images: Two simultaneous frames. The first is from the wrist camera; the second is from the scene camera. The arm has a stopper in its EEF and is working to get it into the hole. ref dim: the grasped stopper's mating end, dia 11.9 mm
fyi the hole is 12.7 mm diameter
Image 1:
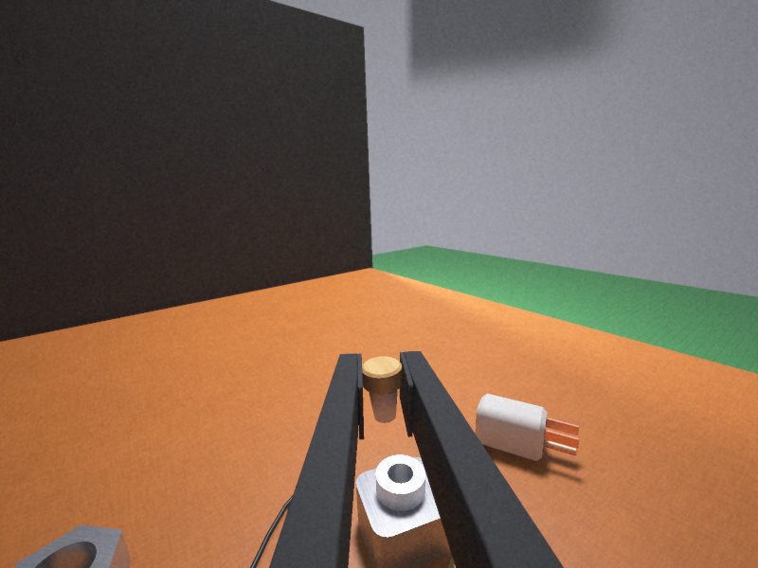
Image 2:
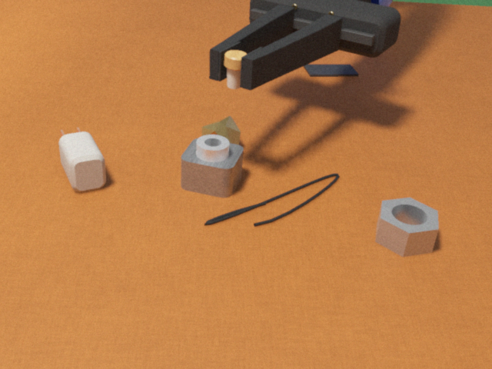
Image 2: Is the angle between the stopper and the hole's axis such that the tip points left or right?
left
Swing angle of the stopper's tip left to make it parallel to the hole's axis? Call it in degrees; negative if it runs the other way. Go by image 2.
-2
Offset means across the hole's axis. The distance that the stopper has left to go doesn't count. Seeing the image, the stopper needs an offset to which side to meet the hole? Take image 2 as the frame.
The left
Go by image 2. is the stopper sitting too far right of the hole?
yes
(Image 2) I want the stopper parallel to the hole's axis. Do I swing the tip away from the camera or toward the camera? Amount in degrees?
toward, 1 degree
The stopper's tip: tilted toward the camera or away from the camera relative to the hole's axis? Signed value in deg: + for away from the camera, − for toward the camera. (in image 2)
+1
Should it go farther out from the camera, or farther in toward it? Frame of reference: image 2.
Farther in toward the camera, 6.8 mm.
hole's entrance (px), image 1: (400, 473)
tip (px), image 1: (385, 415)
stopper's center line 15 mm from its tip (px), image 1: (382, 384)
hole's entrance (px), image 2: (212, 142)
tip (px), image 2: (233, 86)
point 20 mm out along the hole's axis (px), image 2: (213, 118)
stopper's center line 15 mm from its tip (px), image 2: (235, 66)
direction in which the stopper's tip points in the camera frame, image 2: [-0.10, 0.83, 0.55]
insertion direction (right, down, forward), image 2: [-0.07, 0.84, 0.54]
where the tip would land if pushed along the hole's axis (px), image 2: (230, 138)
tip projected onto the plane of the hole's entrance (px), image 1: (387, 495)
